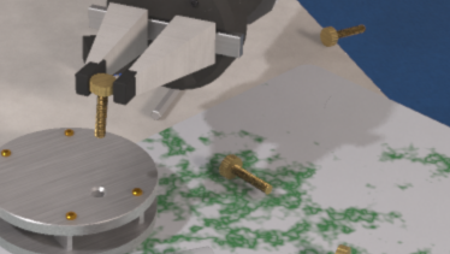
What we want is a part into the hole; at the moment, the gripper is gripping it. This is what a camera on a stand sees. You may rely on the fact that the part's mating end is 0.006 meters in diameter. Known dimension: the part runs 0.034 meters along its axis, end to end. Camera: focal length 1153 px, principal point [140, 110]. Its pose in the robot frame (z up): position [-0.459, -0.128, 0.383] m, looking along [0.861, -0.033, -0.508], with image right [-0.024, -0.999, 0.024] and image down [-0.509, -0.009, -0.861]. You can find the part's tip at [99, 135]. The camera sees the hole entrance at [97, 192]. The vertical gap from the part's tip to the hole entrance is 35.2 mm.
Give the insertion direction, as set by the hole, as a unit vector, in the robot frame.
[0.00, 0.00, -1.00]

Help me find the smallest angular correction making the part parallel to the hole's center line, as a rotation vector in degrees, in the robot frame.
[-3, 2, 0]

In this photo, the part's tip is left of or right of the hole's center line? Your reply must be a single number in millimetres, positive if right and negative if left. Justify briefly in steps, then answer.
Lower end at [99, 135], hole at [97, 192]
Gap along the axis ≈ 35.2 mm
Pushed straight in, it lands at [99, 190]
Its miss has a component of 1.8 px right
Scale that way ≈ 1.84 px/mm
Offset = 1.8 / 1.84 = 1.0 mm
Final answer: 1.0

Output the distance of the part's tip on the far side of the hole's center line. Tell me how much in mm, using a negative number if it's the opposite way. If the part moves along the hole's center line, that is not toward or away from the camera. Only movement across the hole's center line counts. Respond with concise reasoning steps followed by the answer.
Lower end at [99, 135], hole at [97, 192]
Gap along the axis ≈ 35.2 mm
Pushed straight in, it lands at [99, 190]
Its miss has a component of 1.8 px away from the camera
Scale that way ≈ 1.05 px/mm
Offset = 1.8 / 1.05 = 1.7 mm
Final answer: 1.7

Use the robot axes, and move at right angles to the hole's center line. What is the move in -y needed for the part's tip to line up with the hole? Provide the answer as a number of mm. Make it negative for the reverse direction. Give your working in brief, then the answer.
Move right ≈ -1.0 mm, along [0.00, -1.00, 0.00]
Move away from the camera ≈ -1.8 mm, along [1.00, 0.00, 0.00]
y: -1.0 × -1.0 + -1.8 × 0.0 = 1.0 mm
Final answer: -1.0

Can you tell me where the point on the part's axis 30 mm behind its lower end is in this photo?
[103, 86]

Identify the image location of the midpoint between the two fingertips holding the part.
[100, 89]

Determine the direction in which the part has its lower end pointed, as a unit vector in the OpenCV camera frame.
[-0.08, 0.84, 0.53]
